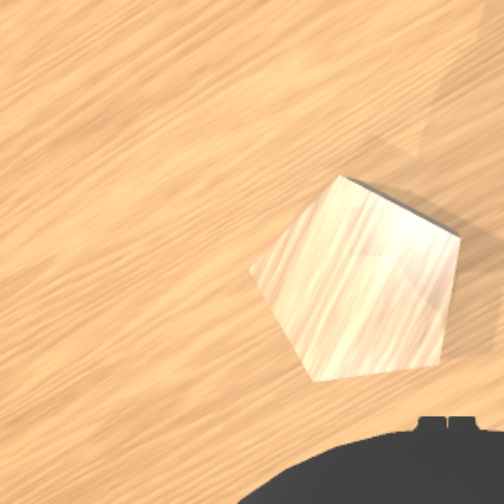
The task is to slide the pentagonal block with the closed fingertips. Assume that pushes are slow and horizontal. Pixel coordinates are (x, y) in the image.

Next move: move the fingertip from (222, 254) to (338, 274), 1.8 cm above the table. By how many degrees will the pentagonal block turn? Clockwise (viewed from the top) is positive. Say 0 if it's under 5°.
0

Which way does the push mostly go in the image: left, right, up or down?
right
